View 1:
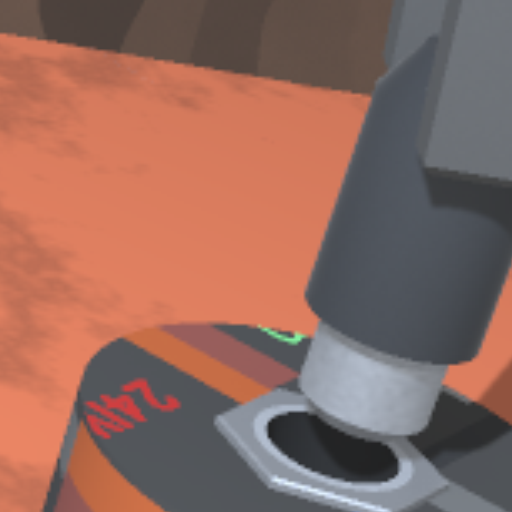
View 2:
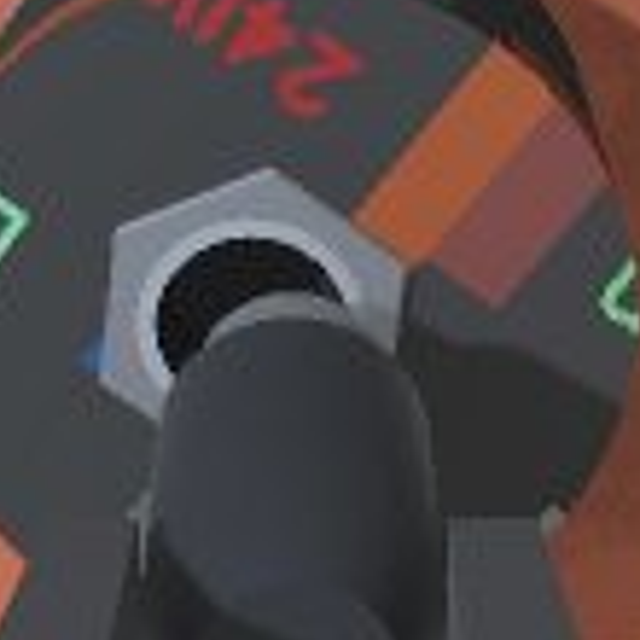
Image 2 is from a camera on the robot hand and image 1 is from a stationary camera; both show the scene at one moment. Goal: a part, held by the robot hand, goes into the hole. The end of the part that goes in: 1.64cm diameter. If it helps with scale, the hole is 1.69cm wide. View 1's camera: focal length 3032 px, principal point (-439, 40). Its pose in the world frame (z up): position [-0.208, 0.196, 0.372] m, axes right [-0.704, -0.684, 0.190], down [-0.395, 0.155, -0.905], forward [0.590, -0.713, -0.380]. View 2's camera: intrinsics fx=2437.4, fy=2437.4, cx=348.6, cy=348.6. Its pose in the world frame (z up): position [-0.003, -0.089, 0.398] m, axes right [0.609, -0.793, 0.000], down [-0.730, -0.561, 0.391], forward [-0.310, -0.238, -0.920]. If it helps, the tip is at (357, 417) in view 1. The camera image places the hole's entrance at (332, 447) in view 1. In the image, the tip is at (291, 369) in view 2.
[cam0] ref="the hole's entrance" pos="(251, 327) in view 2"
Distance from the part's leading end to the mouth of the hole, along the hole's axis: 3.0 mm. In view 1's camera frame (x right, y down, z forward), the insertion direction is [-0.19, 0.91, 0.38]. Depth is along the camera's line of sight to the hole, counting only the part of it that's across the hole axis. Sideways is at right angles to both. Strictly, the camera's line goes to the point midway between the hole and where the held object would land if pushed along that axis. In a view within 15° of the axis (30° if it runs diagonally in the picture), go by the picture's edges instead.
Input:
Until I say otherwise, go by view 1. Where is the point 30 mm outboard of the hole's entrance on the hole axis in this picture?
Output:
(403, 236)
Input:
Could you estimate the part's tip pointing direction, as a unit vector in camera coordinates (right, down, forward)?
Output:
[-0.22, 0.91, 0.36]
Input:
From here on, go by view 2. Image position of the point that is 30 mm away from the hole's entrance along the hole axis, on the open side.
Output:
(237, 477)
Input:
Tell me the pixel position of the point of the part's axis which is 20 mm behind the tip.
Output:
(292, 474)
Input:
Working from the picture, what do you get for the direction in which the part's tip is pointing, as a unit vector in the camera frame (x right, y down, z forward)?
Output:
[-0.03, -0.41, 0.91]
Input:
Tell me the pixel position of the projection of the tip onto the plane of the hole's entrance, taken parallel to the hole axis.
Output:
(292, 355)
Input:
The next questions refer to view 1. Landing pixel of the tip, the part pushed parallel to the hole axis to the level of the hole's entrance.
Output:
(350, 438)
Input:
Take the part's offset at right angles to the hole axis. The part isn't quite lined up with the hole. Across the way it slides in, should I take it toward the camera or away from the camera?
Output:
toward
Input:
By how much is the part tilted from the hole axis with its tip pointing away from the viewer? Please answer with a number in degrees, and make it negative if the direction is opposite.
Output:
-2
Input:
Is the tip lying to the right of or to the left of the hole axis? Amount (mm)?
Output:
2 mm right
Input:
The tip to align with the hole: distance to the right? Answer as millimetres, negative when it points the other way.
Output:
-2
